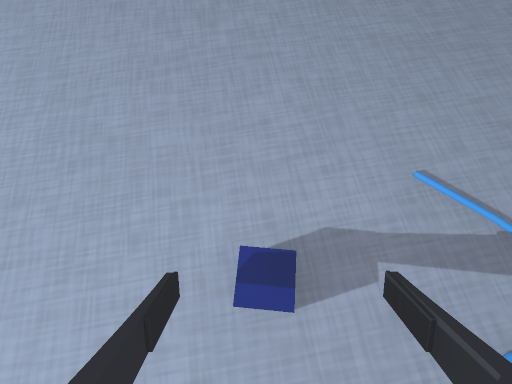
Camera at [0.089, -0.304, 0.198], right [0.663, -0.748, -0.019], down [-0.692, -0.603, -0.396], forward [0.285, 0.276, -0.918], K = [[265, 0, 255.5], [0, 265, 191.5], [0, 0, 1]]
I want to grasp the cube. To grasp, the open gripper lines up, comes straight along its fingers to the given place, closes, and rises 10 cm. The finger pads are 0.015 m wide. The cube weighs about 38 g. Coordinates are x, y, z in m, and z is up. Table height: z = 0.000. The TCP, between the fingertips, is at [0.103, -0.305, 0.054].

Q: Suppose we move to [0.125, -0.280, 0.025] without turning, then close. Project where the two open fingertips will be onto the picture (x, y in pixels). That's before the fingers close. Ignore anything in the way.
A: [191, 236] and [349, 234]

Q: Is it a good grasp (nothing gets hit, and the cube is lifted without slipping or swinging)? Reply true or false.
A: true
